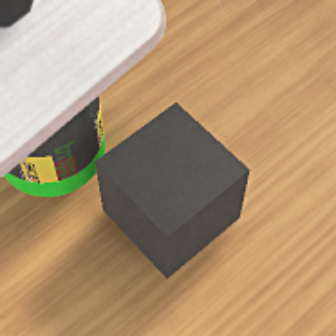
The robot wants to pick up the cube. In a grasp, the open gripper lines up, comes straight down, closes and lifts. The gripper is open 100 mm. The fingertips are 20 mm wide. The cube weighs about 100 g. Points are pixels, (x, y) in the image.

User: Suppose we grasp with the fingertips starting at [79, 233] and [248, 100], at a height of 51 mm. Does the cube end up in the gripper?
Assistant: No.
